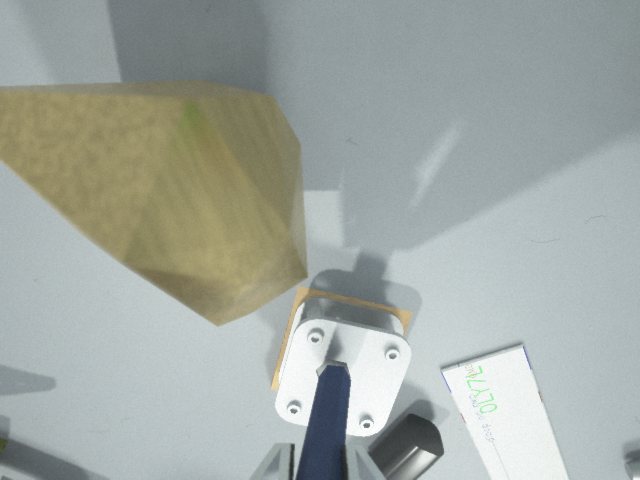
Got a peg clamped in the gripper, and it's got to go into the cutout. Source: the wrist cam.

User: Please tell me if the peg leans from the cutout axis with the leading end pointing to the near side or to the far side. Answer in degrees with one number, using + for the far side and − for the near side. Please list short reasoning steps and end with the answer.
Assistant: If it were straight, the peg would be seen about 38° from end-on
It's seen about 31° from end-on
Its tail end leans 38 - 31 = 7° to the near side, so its leading end points to the far side
Final answer: +7
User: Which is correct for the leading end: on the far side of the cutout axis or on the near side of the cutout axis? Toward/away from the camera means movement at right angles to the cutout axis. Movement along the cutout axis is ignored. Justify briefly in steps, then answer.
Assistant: Leading end at x=334, y=378, cutout at x=333, y=373
Gap along the axis ≈ 3.5 mm
Pushed straight in, it lands at x=334, y=370
Its miss has a component of 3.7 px to the near side
Scale that way ≈ 3.06 px/mm
Offset = 3.7 / 3.06 = 1.2 mm
Final answer: Near side
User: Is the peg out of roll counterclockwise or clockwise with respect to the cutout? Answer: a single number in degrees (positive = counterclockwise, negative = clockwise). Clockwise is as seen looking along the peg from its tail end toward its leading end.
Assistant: +12
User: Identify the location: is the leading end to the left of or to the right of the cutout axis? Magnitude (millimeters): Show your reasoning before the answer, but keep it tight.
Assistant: Leading end at x=334, y=378, cutout at x=333, y=373
Gap along the axis ≈ 3.5 mm
Pushed straight in, it lands at x=334, y=370
Its miss has a component of 1.4 px right
Scale that way ≈ 3.69 px/mm
Offset = 1.4 / 3.69 = 0.4 mm
Final answer: Right, 0.4 mm
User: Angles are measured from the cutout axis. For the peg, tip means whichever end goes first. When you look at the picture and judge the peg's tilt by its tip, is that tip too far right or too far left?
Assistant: The tip is too far right.
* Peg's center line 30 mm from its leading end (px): x=321, y=460
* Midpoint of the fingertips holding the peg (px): x=317, y=454
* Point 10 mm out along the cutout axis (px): x=334, y=399
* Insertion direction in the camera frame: [-0.01, -0.35, 0.94]
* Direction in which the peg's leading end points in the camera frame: [0.12, -0.23, 0.96]
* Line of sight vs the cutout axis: 38 deg
